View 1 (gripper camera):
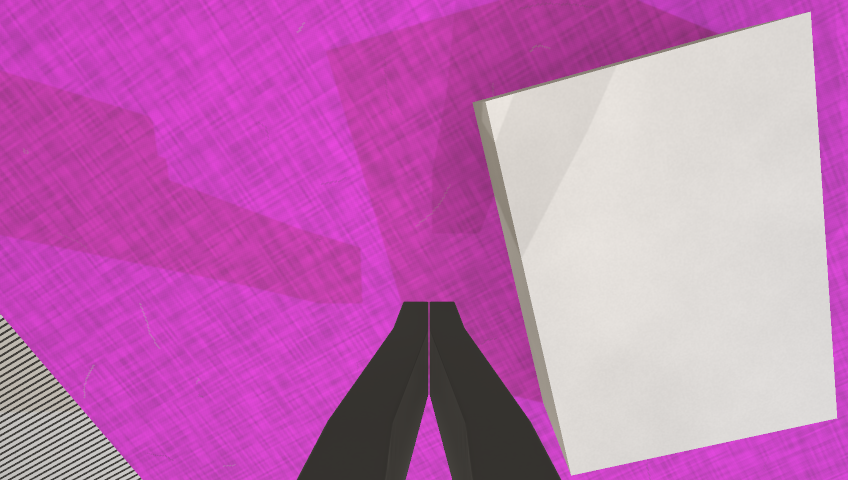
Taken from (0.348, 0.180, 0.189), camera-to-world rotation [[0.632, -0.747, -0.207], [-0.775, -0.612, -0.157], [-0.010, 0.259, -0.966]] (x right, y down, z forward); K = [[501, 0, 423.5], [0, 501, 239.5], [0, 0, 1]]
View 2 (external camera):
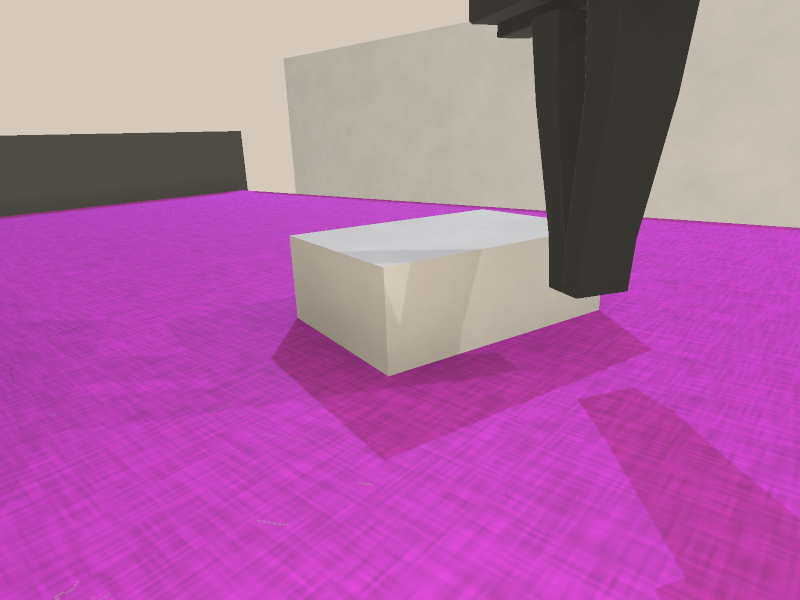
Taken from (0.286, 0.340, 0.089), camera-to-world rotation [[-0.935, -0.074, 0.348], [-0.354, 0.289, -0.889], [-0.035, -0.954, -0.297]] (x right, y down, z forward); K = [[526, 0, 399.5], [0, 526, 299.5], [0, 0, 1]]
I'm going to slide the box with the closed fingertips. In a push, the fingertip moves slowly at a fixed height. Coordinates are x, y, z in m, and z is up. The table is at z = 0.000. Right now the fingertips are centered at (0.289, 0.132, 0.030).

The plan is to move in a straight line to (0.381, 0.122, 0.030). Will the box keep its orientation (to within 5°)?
No.
